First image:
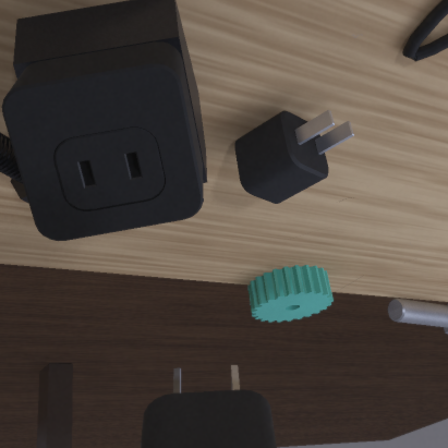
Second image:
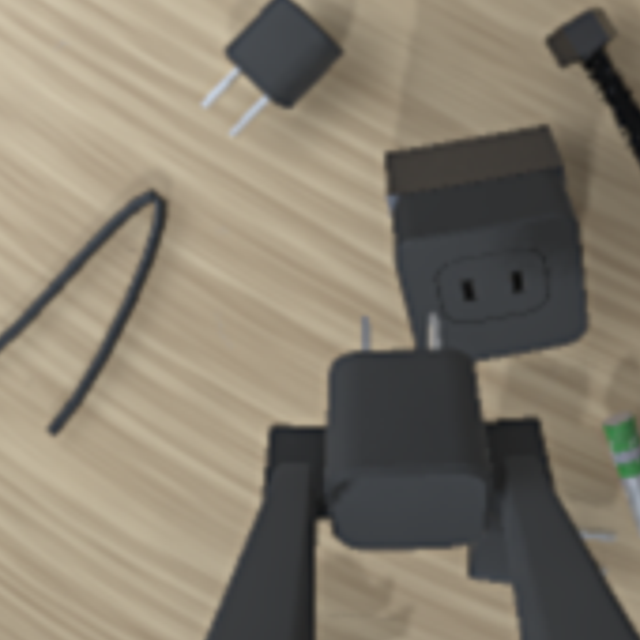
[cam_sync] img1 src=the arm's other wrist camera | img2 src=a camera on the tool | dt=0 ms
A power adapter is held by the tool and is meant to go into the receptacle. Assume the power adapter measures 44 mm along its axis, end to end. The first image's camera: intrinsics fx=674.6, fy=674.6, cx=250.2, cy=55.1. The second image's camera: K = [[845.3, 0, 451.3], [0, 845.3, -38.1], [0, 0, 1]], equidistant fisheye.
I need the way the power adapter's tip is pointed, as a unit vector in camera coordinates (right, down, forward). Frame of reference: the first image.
[-0.08, -0.28, 0.96]
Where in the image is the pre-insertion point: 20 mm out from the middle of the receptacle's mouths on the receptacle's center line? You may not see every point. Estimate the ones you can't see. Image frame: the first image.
[100, 208]
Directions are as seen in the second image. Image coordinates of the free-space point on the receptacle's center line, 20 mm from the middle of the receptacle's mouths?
[504, 340]
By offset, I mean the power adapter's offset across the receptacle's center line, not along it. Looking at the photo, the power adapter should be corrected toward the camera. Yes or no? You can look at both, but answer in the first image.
Yes
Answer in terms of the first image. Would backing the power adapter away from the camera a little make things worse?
Yes
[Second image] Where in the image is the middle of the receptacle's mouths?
[493, 287]
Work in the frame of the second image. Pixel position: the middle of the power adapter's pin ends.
[399, 325]
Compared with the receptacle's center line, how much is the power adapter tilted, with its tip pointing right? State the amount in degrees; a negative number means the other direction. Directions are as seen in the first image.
0
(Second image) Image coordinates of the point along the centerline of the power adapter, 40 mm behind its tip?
[408, 497]
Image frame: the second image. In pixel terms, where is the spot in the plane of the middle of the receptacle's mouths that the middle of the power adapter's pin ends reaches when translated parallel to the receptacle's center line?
[393, 197]
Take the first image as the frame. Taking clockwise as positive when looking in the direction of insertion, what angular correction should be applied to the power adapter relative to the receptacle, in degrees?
-10°
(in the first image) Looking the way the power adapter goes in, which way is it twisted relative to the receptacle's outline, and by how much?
Clockwise, 10°
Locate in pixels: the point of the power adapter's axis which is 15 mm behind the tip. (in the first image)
[207, 431]
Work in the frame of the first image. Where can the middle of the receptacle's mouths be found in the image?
[110, 169]
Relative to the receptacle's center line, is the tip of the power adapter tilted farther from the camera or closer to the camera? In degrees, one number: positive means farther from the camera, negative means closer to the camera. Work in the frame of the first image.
2
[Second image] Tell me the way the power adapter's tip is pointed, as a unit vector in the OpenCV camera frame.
[-0.08, -0.35, 0.93]
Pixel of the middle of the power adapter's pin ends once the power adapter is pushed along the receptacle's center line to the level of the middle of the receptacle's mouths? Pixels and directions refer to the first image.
[202, 259]
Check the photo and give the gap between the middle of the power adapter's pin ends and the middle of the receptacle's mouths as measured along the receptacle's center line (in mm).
44 mm
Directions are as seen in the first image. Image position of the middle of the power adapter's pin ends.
[205, 377]
